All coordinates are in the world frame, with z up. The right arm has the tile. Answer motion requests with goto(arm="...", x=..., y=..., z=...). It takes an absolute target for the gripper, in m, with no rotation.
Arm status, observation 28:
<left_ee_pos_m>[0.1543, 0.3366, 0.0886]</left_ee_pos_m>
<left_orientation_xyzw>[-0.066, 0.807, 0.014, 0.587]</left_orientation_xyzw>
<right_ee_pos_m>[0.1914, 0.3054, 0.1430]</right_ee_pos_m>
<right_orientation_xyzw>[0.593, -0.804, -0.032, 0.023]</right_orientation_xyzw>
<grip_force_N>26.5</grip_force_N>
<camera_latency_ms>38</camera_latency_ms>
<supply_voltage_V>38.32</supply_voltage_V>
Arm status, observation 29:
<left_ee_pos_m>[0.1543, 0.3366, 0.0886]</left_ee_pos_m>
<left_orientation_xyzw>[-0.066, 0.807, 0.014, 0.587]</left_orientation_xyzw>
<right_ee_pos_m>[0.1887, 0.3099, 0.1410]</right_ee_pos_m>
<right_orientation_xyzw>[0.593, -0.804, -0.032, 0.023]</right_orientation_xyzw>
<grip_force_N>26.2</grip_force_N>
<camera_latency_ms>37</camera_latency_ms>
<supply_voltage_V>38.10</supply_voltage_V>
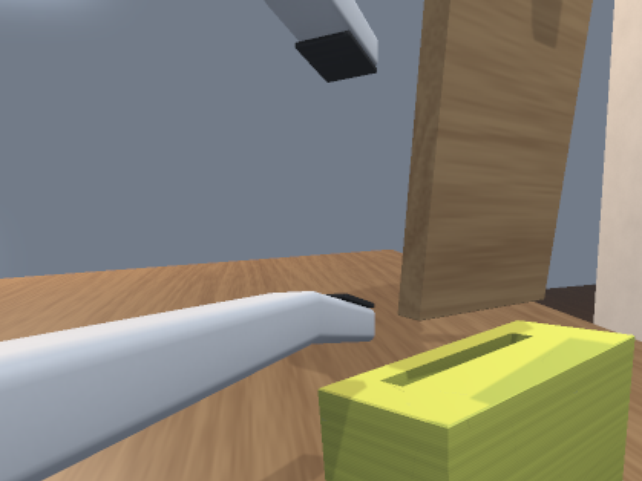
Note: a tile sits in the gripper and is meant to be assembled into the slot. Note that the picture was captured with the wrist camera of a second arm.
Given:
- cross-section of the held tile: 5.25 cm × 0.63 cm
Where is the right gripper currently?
[0.1887, 0.3099, 0.1410]
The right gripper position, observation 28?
[0.1914, 0.3054, 0.1430]
